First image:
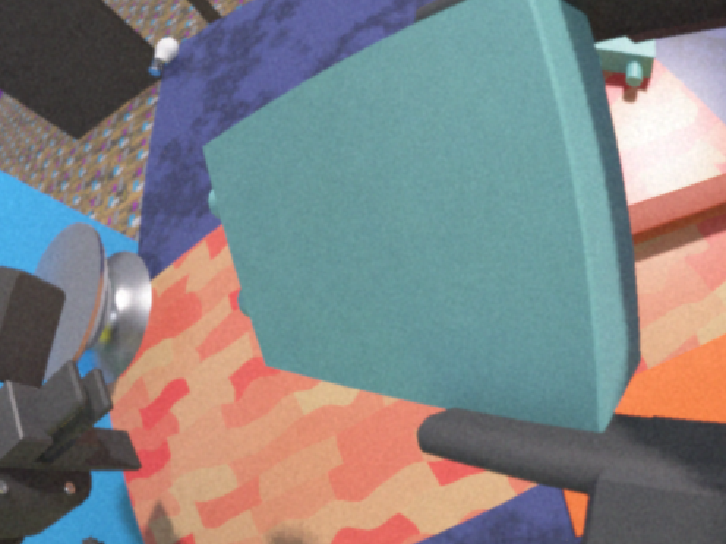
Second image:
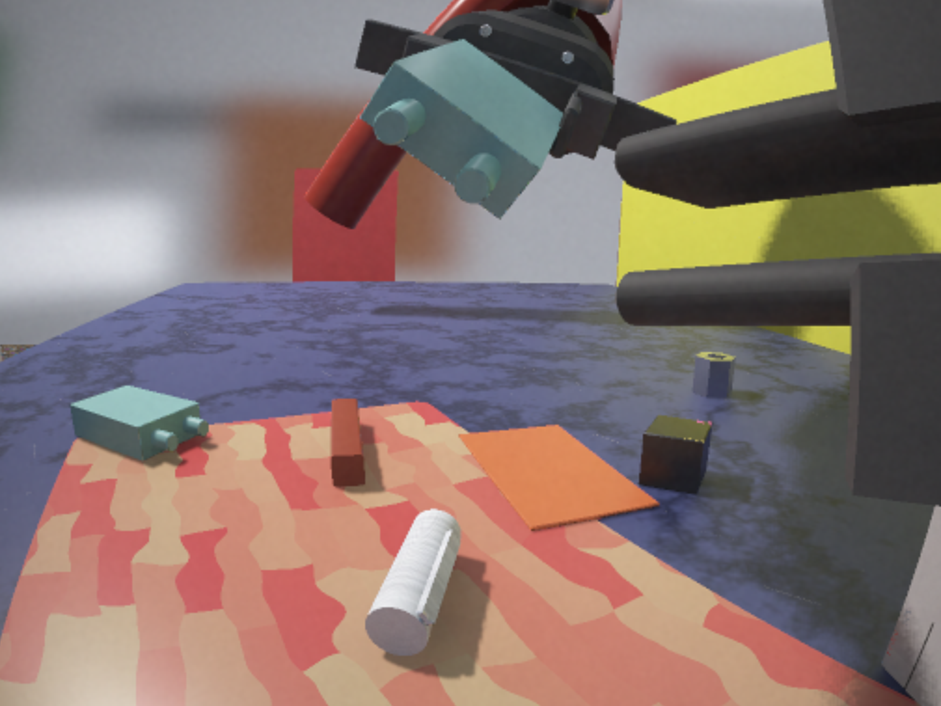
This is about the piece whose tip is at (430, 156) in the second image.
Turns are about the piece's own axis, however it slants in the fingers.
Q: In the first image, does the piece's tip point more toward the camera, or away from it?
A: away
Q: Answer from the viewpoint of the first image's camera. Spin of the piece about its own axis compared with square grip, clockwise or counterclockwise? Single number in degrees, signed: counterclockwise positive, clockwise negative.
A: +19
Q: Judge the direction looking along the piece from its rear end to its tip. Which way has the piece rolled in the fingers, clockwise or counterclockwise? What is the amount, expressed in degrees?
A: counterclockwise, 19 degrees
